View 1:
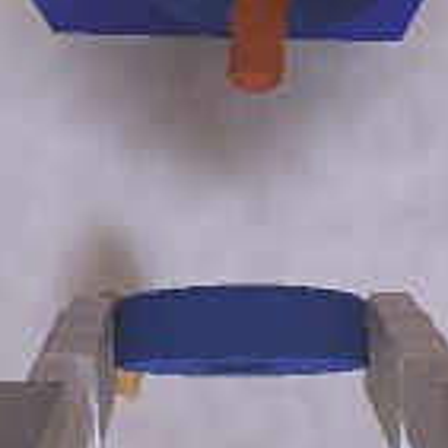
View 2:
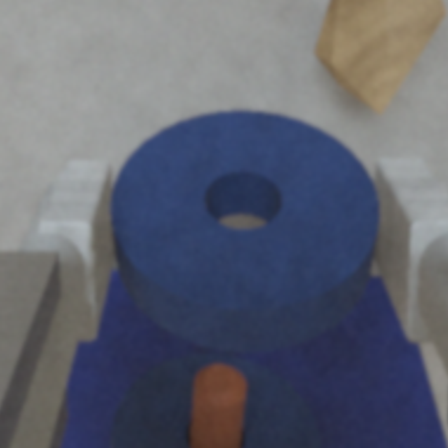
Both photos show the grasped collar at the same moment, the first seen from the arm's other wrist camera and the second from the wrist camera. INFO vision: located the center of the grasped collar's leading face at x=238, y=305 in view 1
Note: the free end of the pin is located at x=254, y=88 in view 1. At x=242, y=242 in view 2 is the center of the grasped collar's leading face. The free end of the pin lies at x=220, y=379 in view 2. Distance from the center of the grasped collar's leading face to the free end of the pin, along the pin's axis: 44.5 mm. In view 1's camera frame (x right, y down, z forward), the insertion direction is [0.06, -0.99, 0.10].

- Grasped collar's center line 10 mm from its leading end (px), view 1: x=239, y=356
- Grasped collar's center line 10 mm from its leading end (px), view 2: x=242, y=207
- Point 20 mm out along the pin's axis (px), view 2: x=227, y=316
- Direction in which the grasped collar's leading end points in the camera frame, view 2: [0.06, 0.75, 0.65]
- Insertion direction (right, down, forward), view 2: [-0.02, 0.83, 0.56]
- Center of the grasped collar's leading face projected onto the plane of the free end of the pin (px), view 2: x=226, y=394
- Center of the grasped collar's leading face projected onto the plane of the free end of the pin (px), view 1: x=249, y=83

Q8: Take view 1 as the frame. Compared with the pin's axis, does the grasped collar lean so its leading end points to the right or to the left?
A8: Left

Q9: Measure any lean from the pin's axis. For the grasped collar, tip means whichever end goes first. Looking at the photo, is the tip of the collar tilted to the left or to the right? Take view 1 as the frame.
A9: To the left.

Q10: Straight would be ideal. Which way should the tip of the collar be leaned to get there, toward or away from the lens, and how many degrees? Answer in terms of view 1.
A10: Toward the lens, 7°

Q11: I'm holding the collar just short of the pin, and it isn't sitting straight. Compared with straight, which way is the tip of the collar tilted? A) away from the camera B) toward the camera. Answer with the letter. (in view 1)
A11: A

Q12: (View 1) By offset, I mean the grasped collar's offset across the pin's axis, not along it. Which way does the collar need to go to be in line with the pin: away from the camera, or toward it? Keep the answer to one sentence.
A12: It needs to go away from the camera.

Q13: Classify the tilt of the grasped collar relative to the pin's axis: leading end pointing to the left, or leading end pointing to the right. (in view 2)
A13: Right
